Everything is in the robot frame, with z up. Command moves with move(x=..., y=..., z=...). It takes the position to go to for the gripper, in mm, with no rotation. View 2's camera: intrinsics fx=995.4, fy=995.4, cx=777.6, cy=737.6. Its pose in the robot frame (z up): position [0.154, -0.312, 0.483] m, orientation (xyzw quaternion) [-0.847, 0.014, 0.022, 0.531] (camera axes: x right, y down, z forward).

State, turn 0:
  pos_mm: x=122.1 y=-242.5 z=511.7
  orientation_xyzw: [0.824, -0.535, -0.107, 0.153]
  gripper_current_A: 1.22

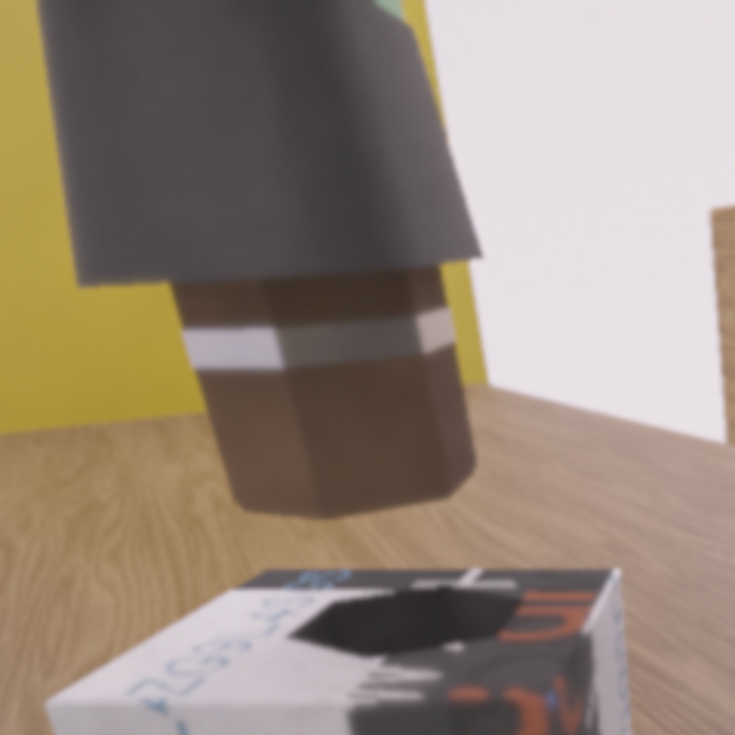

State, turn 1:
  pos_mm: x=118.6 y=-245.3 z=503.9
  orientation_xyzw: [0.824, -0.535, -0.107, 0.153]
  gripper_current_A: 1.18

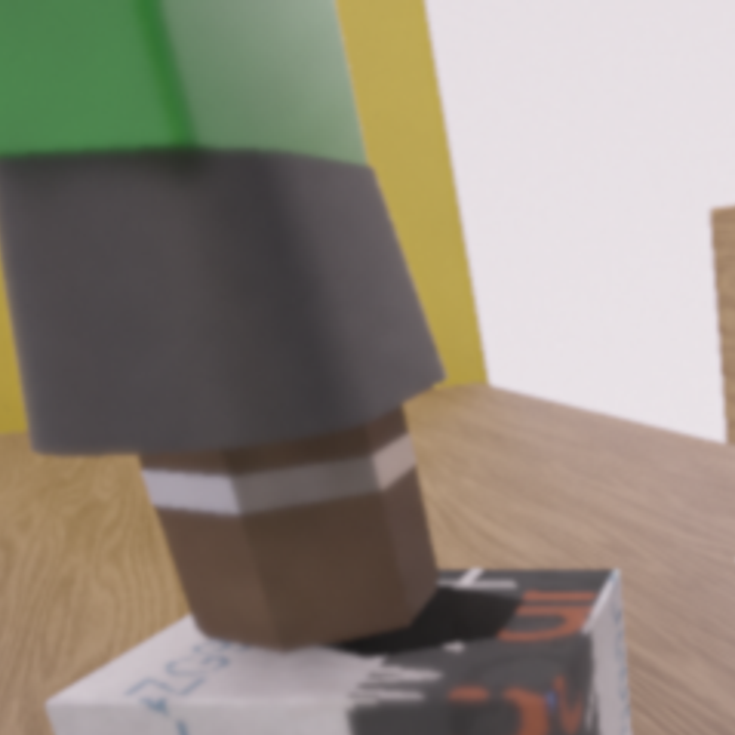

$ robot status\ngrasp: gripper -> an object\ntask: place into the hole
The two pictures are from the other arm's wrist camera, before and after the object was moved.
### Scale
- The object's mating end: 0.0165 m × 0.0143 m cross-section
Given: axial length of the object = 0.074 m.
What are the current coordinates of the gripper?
x=118.6 y=-245.3 z=503.9

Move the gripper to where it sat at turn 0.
move(x=122.1, y=-242.5, z=511.7)

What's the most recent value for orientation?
[0.824, -0.535, -0.107, 0.153]
